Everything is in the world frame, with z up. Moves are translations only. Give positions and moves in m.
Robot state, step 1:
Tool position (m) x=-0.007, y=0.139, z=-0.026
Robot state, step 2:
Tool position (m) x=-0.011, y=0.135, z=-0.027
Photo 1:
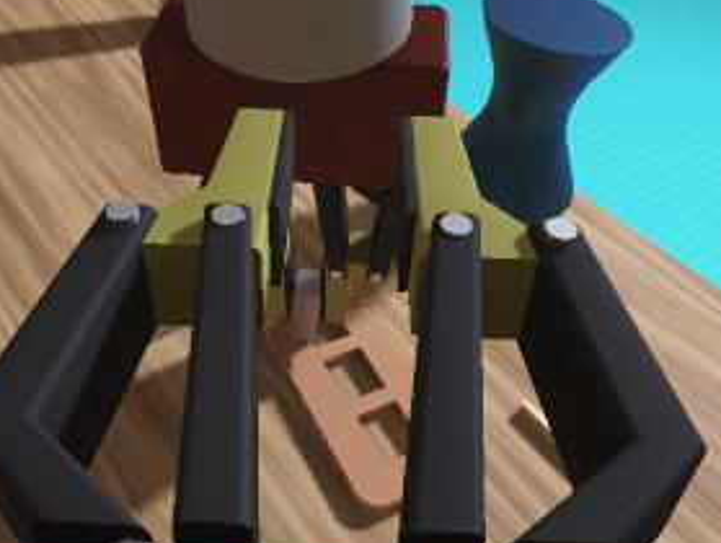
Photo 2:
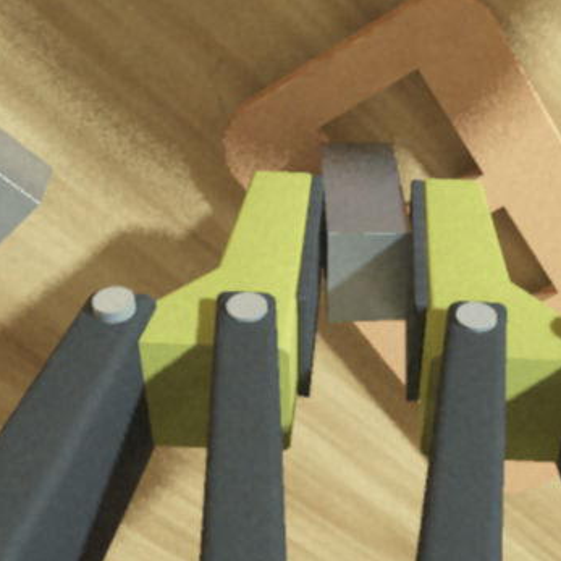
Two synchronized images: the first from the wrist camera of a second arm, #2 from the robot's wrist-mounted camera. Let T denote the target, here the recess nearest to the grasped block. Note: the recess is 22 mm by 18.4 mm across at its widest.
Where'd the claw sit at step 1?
x=-0.007, y=0.139, z=-0.026
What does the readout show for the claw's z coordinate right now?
-0.027 m
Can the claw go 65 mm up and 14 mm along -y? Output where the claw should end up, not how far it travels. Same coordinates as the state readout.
x=-0.011, y=0.121, z=0.038
